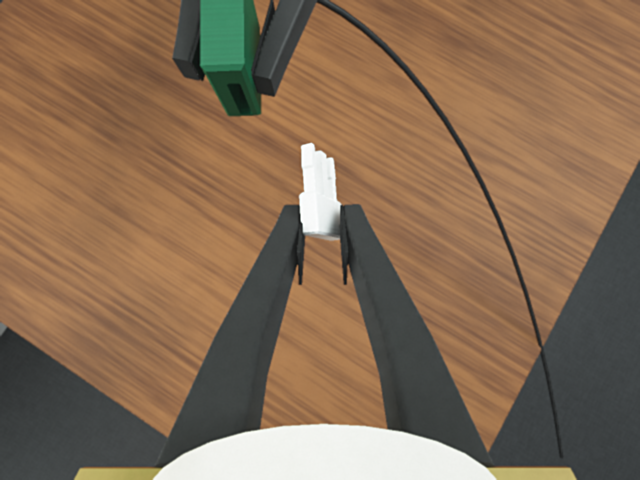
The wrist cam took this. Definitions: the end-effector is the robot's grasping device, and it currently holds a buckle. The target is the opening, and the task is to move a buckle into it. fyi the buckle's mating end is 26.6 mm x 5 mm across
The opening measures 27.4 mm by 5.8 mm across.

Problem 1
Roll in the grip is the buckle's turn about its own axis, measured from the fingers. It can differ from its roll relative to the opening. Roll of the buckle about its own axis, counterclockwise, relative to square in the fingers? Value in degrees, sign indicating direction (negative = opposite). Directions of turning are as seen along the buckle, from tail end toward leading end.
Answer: 24
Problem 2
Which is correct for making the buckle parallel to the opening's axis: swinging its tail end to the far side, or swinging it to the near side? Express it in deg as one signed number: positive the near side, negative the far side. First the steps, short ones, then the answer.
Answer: If it were straight, the buckle would be seen about 69° from end-on
It's seen about 70° from end-on
Its tail end leans 70 - 69 = 1° to the far side, so its leading end points to the near side
=> 1
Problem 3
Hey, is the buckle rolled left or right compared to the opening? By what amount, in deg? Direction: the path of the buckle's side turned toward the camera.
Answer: Left, 24°
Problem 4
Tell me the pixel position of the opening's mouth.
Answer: (240, 100)
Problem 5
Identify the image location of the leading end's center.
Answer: (318, 153)
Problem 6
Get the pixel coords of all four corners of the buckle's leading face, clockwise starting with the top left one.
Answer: (301, 146), (311, 143), (333, 159), (323, 161)
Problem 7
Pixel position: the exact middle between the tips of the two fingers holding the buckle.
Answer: (322, 219)
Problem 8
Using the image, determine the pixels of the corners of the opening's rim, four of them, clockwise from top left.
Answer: (226, 83), (239, 83), (252, 113), (240, 114)
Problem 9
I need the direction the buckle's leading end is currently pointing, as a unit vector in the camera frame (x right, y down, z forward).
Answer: [-0.07, -0.99, 0.12]
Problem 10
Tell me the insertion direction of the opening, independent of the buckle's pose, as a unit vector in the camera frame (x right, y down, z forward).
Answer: [-0.04, -0.99, 0.14]
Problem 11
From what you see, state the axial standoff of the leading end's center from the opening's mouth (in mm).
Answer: 26.2 mm
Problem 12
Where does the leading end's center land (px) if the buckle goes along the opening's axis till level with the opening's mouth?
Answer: (316, 98)
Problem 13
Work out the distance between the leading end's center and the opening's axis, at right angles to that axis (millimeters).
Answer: 34.8 mm
